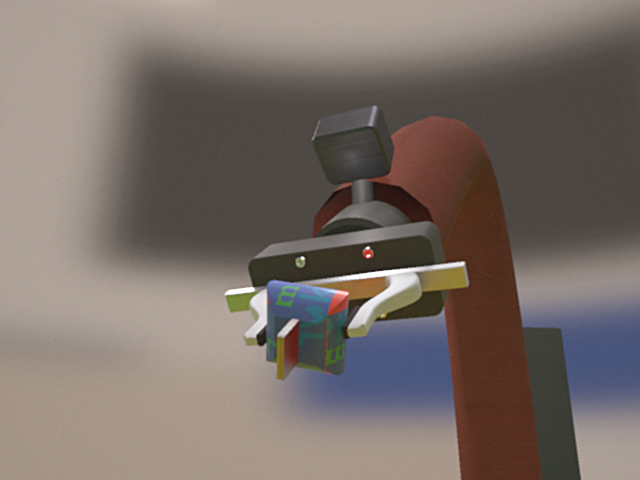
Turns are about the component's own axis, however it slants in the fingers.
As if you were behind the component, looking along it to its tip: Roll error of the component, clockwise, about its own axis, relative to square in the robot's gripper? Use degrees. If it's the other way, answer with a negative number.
-16
